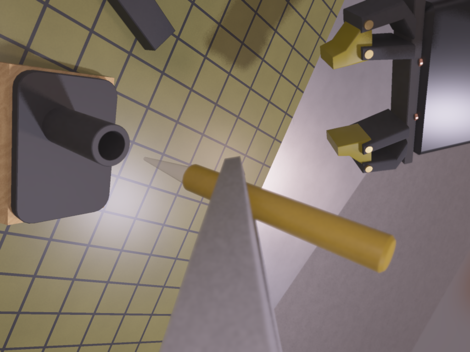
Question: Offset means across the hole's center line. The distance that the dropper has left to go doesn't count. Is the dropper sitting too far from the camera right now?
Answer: No
